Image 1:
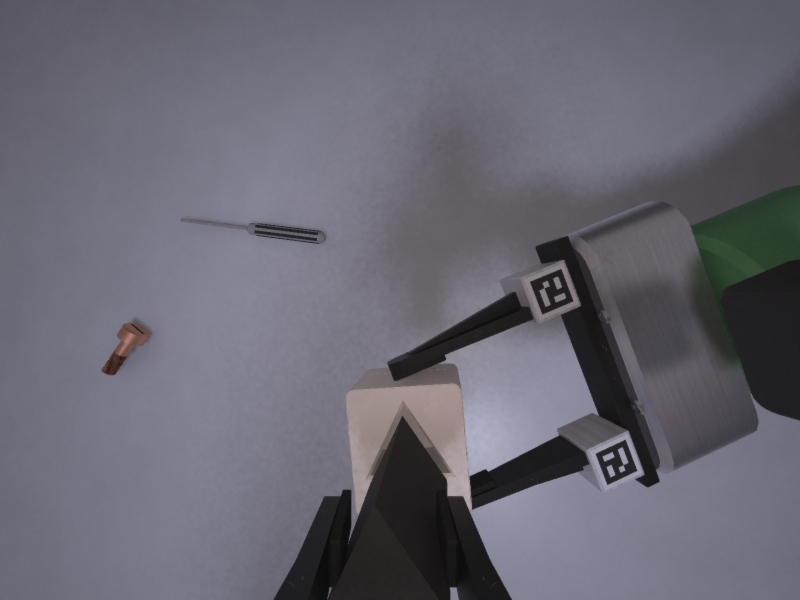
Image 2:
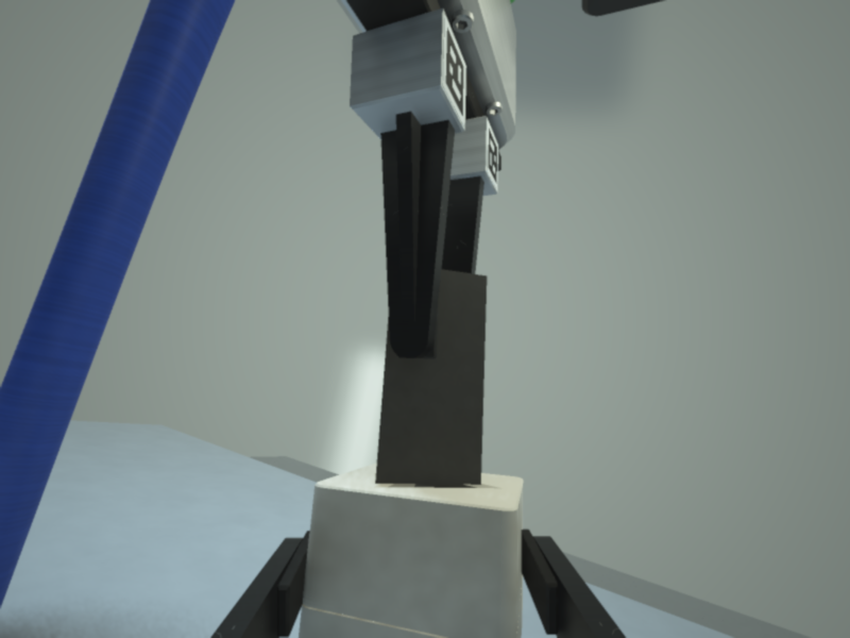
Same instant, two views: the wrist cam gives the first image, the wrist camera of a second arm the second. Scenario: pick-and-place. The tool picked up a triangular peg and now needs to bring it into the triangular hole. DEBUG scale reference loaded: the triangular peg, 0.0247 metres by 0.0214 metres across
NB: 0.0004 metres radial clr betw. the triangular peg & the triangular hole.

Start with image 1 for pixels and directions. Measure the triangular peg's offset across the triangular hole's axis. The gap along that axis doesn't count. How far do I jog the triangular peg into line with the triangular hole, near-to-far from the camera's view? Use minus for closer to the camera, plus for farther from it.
-2.3 mm

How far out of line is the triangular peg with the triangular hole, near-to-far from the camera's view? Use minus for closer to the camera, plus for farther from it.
+2.3 mm

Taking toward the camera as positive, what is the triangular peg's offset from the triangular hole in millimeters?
-2.3 mm
